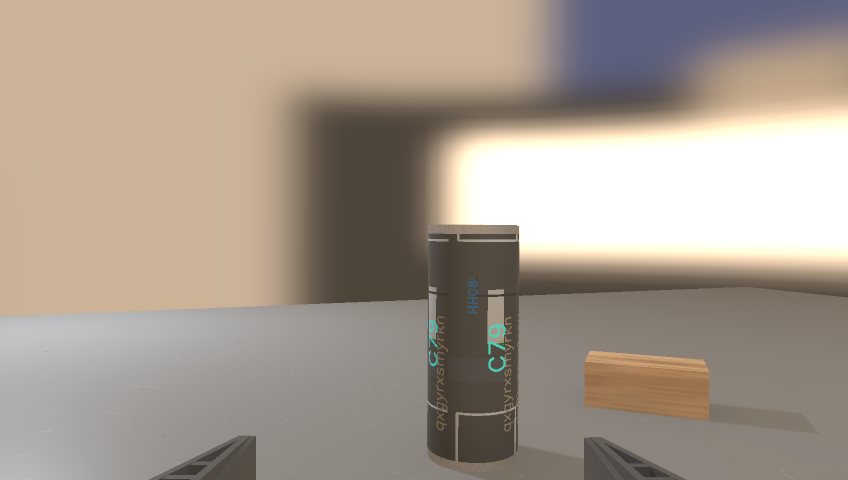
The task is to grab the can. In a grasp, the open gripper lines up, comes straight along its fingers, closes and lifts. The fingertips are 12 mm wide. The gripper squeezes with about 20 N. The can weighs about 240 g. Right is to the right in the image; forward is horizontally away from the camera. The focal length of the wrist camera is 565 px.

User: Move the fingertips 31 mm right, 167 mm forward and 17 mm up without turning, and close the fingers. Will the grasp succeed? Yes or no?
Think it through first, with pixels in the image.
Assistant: Open fingertips: [397, 311] and [556, 312]
Their height above the table: 84 mm
Way in: clear.
The fingers overlap it by 20 mm from their tips.
Width at the pads: 50 mm
Once gripped, the pads press on it about 20° from head-on.
Weight: about 240 g
Center of mass: [472, 339]
The pads can hold that.
Answer: Yes

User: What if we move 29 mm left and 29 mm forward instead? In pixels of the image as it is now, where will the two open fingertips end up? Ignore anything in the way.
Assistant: [194, 421] and [470, 422]

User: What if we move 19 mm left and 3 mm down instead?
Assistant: [187, 467] and [514, 469]

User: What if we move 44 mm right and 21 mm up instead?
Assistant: [416, 382] and [744, 383]
